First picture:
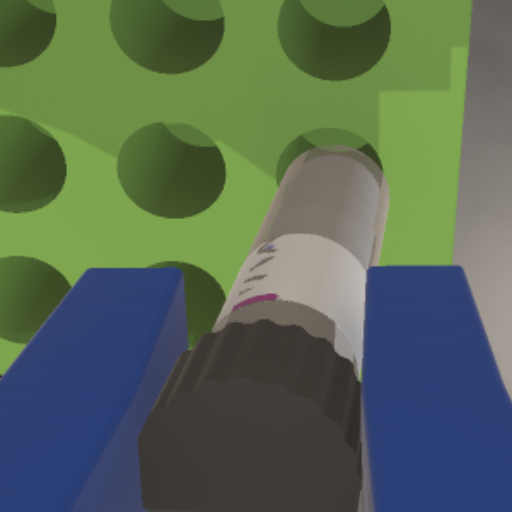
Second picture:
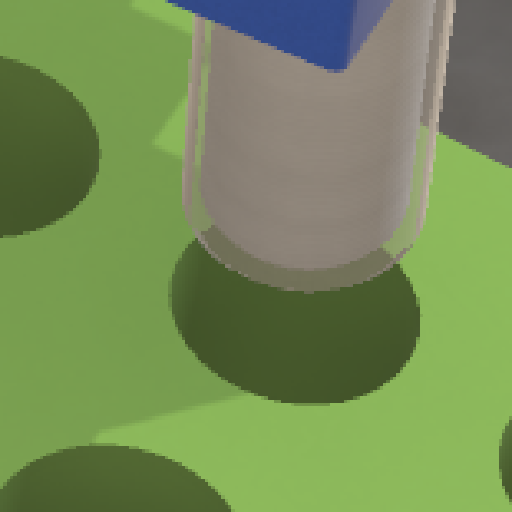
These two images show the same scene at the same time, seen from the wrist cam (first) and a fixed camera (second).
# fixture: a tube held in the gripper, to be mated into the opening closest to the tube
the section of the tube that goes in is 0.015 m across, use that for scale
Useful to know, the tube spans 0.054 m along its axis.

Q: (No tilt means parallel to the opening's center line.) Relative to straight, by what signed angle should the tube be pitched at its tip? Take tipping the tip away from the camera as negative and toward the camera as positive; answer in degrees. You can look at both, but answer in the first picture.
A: +3°

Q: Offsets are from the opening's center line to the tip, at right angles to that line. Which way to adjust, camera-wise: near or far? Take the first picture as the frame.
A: Far.

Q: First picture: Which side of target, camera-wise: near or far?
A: Near.

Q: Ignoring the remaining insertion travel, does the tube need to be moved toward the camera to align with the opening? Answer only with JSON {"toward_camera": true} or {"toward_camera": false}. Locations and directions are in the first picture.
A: {"toward_camera": false}

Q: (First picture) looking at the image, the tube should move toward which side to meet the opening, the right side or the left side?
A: the left side

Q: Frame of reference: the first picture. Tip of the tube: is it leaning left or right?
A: Right.

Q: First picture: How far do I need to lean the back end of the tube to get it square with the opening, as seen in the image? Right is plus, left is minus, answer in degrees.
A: 5°

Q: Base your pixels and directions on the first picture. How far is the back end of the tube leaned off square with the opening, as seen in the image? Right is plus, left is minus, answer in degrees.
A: -5°
